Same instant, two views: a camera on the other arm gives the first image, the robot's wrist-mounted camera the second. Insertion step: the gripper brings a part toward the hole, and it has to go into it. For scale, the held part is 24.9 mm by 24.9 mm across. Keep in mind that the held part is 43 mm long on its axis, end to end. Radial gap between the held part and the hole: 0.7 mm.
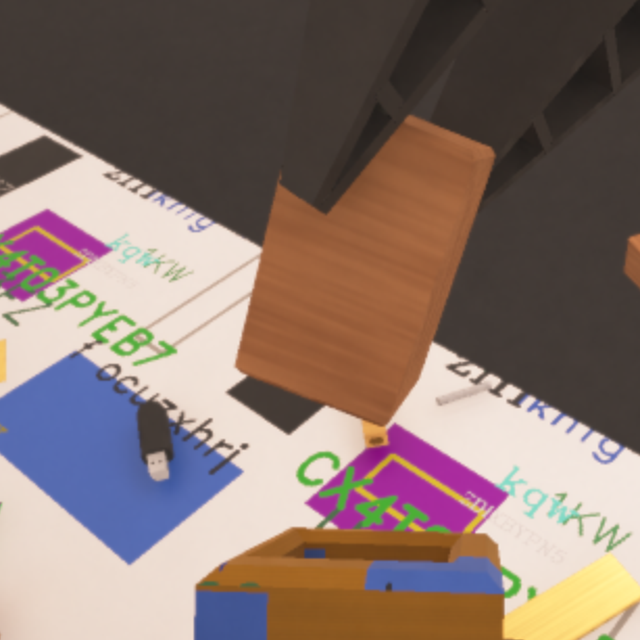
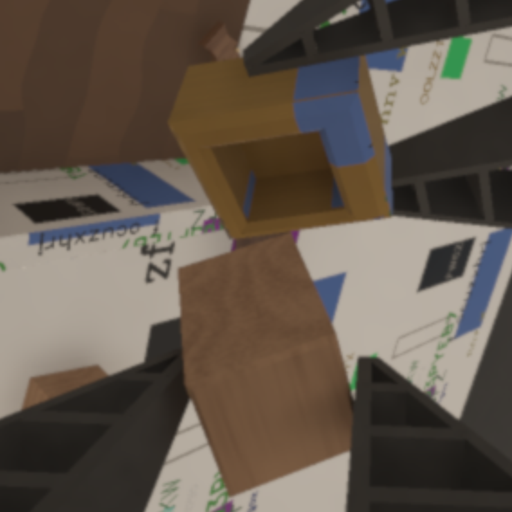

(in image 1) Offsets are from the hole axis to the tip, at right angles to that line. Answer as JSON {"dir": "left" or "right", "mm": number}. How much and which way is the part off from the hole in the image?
{"dir": "left", "mm": 6.3}
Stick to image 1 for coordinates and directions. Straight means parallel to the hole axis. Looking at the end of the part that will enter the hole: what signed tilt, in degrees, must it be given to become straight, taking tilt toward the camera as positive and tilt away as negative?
25°
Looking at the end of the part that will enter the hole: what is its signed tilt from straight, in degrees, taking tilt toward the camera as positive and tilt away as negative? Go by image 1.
-25°
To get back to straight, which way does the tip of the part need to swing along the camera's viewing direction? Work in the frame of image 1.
Toward the camera
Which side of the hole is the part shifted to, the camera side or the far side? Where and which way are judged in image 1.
The far side, 7.3 mm.
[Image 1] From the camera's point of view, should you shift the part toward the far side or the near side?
The near side
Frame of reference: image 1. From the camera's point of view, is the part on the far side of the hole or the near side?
The far side
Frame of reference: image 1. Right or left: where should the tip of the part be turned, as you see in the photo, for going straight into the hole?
right
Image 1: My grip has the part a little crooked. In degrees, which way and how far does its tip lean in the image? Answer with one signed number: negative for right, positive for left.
14°
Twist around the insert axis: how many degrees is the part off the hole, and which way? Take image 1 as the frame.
3°, clockwise
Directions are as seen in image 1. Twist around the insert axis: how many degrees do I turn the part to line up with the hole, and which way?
3°, counterclockwise
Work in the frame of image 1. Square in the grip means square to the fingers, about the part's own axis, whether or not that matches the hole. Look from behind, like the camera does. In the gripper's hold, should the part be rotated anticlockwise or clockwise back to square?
It should be rotated clockwise by 14 degrees.
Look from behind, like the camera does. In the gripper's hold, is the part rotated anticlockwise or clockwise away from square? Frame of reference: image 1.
It's rotated anticlockwise by 14 degrees.
